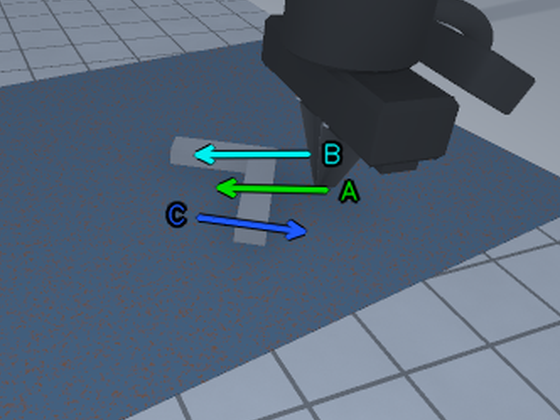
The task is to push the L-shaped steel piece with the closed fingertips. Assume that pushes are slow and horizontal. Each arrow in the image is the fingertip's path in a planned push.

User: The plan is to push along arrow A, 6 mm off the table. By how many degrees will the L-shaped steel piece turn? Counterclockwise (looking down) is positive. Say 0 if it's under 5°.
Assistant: -32
